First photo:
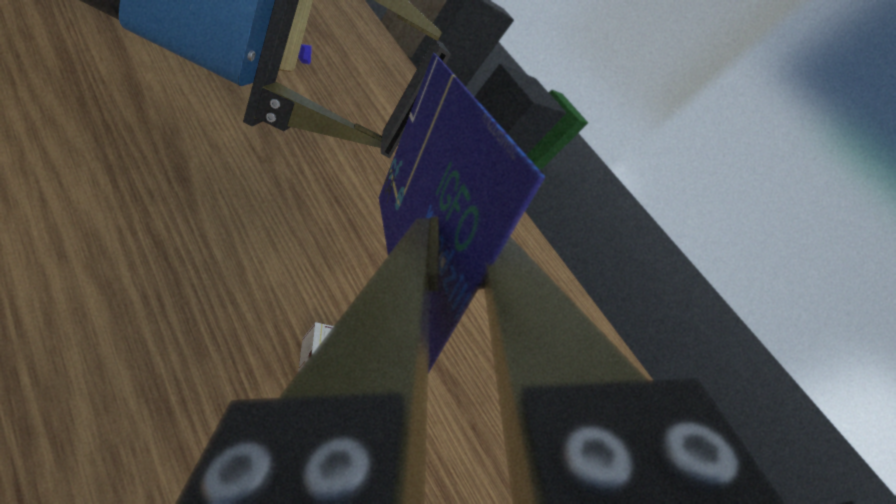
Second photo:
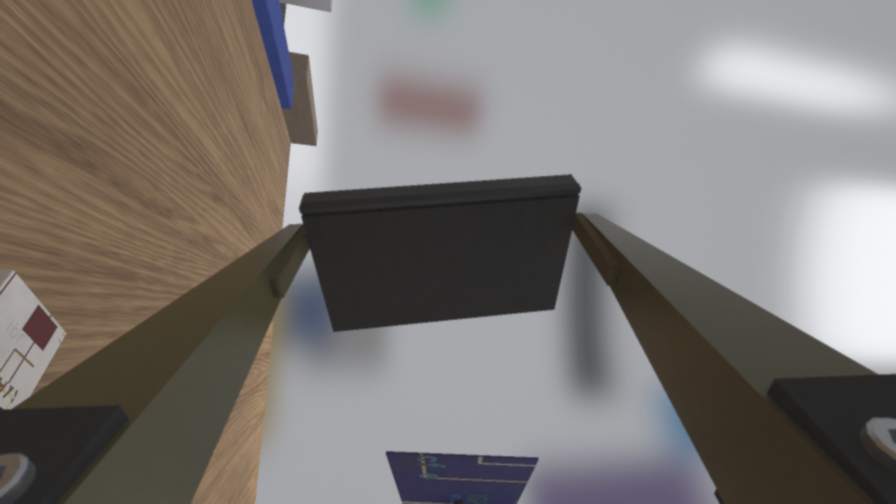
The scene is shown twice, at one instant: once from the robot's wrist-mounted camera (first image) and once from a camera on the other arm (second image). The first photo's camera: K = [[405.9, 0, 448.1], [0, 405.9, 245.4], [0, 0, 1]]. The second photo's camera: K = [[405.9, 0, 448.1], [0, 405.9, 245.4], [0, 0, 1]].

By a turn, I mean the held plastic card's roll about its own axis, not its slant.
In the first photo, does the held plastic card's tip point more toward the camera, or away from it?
Away
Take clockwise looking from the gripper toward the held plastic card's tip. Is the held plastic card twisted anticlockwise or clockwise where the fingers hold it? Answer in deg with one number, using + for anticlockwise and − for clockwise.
-27
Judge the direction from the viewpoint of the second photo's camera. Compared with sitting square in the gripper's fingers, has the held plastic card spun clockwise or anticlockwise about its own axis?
Anticlockwise
